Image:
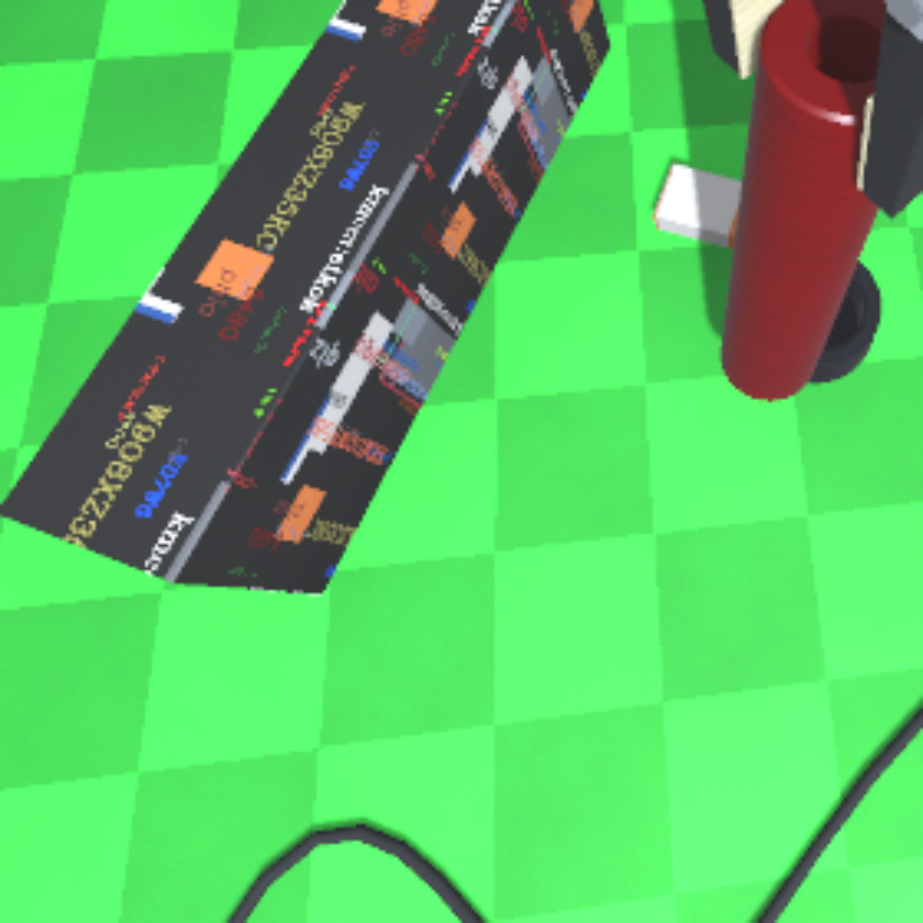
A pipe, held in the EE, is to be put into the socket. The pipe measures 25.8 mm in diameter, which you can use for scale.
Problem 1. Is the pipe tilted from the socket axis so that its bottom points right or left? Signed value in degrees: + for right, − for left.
-5

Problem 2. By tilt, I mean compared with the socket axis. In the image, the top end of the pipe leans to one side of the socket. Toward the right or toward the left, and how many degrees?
Toward the right, 5°

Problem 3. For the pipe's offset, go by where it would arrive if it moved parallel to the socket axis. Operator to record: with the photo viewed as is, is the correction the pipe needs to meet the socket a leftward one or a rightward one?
Rightward

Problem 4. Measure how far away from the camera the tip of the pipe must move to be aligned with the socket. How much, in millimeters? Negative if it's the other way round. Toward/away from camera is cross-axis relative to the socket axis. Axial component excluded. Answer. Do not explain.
+20.5

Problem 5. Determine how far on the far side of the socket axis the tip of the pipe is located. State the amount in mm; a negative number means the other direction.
-20.5

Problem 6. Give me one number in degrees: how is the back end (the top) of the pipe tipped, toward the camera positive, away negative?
-5°

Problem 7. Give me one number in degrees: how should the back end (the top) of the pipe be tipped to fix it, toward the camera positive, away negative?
+5°

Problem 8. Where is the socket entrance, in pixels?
(817, 303)

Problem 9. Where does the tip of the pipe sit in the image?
(768, 355)

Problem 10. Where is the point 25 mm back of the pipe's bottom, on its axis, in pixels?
(778, 317)

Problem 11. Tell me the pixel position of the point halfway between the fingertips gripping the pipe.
(822, 112)

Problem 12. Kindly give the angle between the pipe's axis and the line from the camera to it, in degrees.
23

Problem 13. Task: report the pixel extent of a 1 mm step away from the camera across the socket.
3.2

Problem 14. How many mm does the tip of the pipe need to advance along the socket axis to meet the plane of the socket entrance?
Can't tell exactly at this size: probably 2 to 28 mm. A closer look would help.

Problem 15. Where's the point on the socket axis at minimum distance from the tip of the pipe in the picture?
(820, 289)

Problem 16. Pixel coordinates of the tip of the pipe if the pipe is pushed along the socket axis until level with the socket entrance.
(768, 367)
